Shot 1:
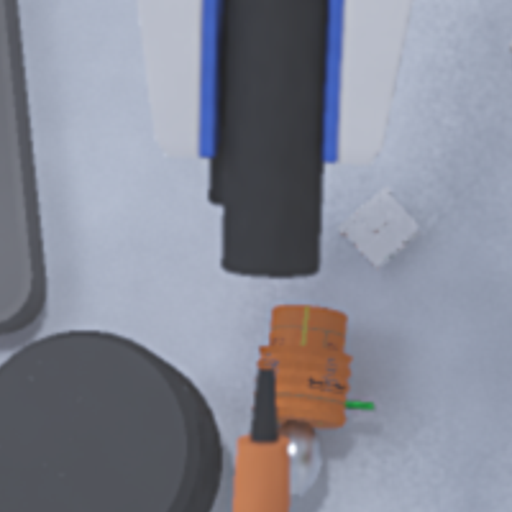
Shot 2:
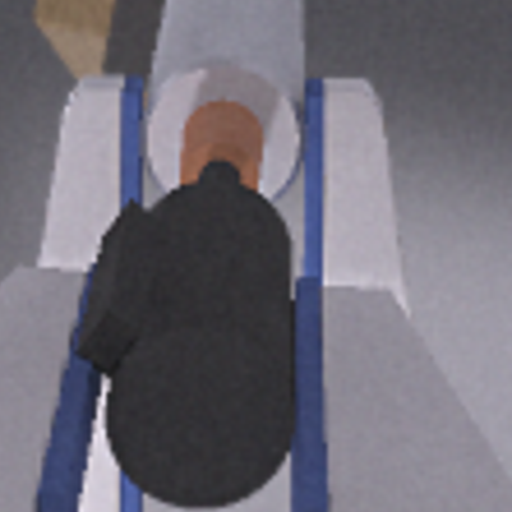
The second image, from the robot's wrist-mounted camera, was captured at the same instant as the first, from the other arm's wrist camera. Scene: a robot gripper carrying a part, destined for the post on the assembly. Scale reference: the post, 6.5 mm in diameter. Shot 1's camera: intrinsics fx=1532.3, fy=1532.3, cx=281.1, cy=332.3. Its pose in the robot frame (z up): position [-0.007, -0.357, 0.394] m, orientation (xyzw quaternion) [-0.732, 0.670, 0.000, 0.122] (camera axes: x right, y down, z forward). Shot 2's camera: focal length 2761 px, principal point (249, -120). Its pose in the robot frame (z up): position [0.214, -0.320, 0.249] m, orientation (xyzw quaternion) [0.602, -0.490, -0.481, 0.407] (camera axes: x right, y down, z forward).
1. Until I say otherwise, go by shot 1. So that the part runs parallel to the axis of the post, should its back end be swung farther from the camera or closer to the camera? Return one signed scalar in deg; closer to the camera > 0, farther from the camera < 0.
0
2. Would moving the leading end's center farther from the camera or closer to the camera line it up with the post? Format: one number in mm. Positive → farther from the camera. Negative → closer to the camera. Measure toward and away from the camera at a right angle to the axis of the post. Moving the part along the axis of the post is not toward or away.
0.0
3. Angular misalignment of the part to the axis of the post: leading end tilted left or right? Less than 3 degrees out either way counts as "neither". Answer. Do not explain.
neither
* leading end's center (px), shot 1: (270, 271)
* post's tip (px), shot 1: (266, 370)
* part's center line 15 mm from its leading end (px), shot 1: (275, 130)
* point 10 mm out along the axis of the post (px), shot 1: (269, 279)
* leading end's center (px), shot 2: (213, 254)
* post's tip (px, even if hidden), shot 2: (217, 209)
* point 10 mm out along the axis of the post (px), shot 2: (213, 250)
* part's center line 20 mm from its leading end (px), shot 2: (205, 349)
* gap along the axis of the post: 10.9 mm
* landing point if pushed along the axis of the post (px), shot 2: (217, 210)
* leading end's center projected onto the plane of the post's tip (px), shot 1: (266, 370)
